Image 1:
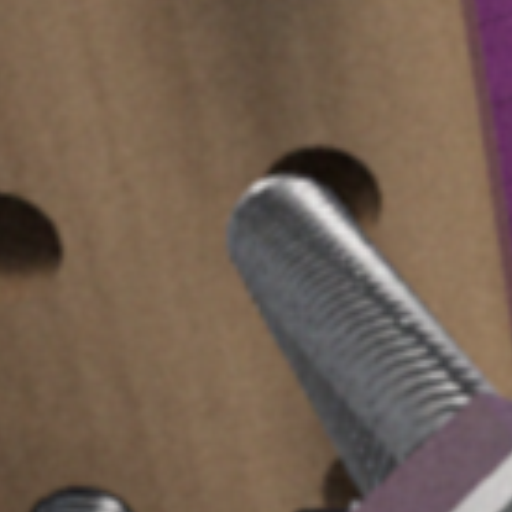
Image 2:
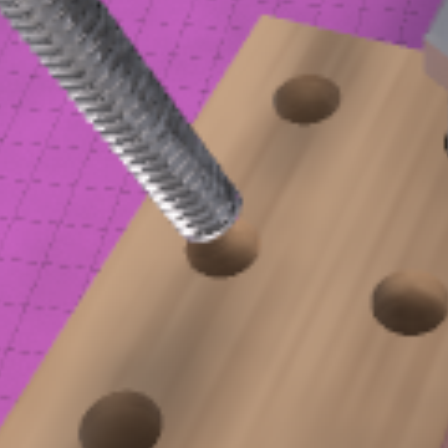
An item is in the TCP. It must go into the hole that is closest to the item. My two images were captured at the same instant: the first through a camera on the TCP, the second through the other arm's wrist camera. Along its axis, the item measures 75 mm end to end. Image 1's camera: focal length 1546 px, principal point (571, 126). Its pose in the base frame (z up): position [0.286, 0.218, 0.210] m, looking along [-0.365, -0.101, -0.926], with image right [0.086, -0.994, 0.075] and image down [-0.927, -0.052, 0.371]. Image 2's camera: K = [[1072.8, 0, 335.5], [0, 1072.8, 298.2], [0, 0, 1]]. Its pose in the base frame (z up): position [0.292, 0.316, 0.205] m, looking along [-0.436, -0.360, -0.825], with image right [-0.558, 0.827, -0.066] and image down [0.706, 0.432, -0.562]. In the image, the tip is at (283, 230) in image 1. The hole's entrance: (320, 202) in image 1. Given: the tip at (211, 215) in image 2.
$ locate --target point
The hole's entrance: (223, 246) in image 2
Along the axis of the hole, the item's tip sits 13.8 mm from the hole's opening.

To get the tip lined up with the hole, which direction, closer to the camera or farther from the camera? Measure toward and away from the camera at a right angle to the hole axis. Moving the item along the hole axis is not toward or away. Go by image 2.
Farther

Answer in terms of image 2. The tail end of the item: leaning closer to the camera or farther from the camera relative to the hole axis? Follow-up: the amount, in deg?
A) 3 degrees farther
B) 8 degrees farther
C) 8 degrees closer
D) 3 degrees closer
B

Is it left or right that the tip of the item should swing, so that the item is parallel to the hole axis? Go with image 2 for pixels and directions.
Left

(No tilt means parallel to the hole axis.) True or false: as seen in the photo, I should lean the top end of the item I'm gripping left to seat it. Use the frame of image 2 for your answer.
False
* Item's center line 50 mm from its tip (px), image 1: (428, 439)
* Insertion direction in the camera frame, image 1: [-0.07, -0.37, 0.93]
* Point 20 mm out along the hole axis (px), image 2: (204, 171)
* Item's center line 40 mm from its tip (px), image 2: (73, 34)
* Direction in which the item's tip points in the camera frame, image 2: [0.38, 0.56, 0.74]
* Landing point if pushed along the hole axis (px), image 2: (224, 265)
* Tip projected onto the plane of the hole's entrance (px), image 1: (296, 174)

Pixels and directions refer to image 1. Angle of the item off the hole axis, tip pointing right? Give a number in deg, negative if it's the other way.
-15

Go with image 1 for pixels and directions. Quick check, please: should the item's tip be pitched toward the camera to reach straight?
Yes

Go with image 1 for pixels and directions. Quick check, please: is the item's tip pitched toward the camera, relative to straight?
No
